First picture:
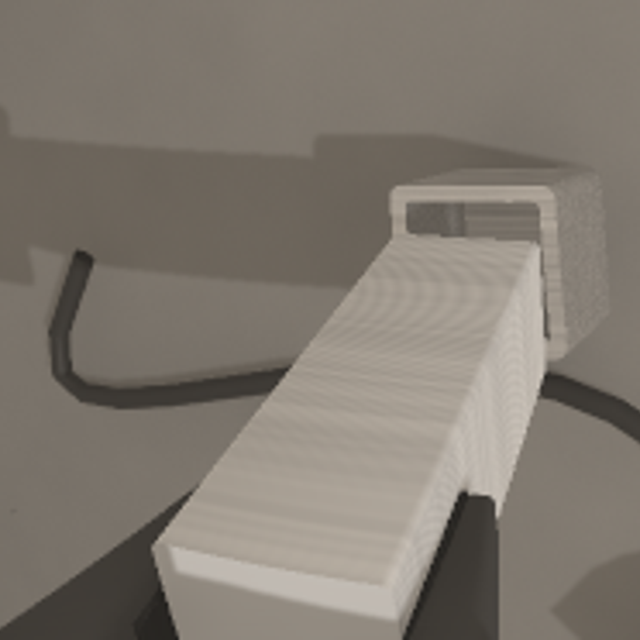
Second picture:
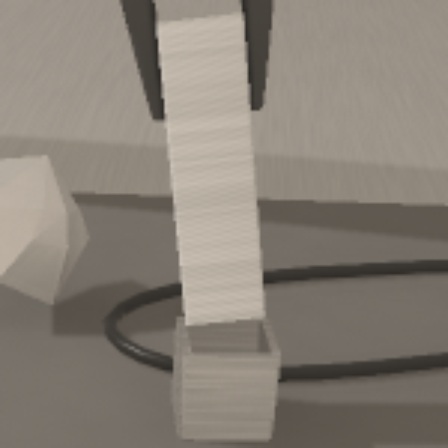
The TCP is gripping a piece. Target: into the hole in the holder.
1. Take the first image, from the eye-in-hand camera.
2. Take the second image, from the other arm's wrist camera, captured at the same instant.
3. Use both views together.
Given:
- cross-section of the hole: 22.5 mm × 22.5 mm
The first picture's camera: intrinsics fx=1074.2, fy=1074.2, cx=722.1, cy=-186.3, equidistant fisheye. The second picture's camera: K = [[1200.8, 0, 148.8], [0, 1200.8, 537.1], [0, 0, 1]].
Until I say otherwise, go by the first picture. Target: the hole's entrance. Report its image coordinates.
x=475, y=272
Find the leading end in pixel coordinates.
x=469, y=305
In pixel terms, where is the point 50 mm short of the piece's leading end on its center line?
x=372, y=492
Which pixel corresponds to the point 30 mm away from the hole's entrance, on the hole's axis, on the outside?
x=390, y=315
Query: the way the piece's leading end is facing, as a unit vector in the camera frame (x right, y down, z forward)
[0.00, 0.00, 1.00]
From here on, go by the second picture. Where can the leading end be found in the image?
x=224, y=313
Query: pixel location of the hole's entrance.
x=227, y=336
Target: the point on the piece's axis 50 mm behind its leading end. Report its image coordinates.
x=208, y=130
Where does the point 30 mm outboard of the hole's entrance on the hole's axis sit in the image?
x=236, y=235
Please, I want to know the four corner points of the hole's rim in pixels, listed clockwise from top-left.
x=184, y=319, x=260, y=320, x=271, y=354, x=191, y=353
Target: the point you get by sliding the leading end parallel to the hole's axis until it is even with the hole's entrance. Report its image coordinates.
x=223, y=330
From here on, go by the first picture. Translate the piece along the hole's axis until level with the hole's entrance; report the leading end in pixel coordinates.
x=482, y=297
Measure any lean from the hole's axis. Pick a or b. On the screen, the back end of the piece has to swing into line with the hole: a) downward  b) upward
b
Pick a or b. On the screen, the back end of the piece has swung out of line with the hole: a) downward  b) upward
a
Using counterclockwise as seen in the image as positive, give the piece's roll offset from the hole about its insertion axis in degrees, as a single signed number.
-5
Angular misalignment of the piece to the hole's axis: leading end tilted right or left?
Left
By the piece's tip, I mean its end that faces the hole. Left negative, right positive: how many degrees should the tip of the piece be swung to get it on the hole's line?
9°
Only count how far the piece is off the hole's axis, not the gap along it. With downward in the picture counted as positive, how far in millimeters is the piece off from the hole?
+3.9 mm
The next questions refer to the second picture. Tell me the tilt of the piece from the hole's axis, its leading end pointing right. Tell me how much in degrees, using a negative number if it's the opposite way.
10
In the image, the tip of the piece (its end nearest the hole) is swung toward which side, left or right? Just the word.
right
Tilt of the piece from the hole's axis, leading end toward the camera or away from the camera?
Toward
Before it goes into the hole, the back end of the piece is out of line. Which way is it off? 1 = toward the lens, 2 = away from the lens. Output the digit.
2
